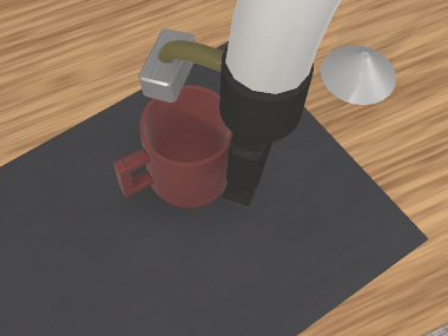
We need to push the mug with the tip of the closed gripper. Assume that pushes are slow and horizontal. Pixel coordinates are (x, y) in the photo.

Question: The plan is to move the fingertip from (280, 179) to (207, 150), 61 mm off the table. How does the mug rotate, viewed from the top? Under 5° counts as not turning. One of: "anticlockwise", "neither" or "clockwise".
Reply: neither
